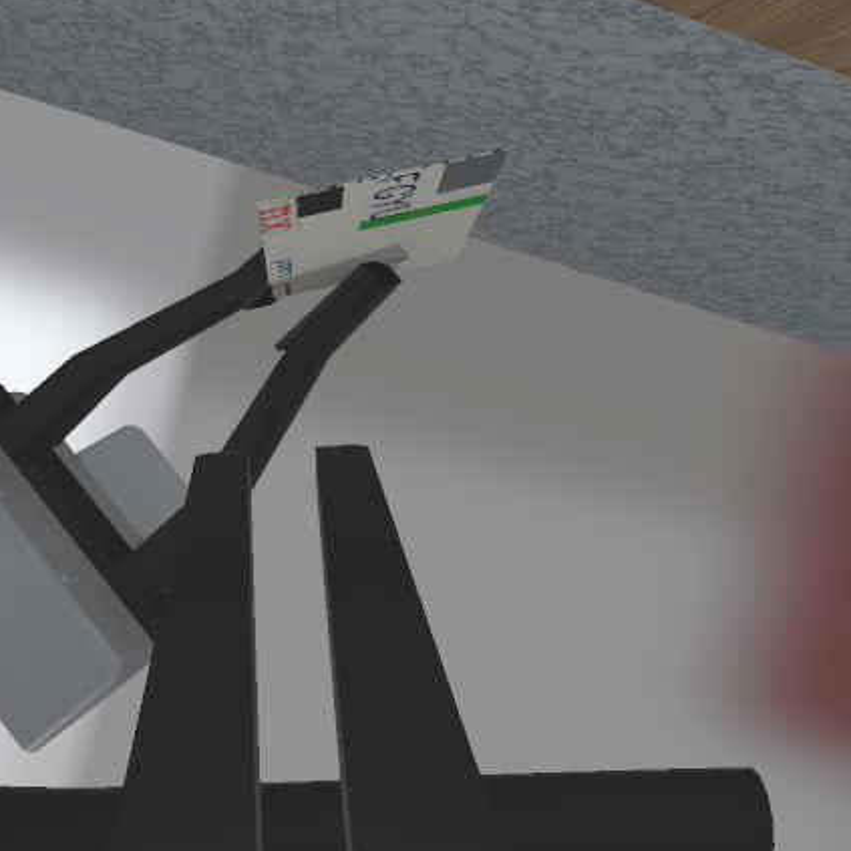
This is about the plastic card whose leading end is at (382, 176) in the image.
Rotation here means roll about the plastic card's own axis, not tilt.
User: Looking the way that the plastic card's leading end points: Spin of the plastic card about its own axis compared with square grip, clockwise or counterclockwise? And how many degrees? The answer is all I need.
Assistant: Counterclockwise, 27°
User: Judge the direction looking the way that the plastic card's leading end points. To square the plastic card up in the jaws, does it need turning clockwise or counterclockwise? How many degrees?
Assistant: Clockwise, 27°
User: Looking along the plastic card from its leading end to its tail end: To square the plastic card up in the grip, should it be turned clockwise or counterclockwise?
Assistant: Counterclockwise
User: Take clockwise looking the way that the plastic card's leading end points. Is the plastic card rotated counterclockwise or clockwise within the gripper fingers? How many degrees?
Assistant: Counterclockwise, 27°
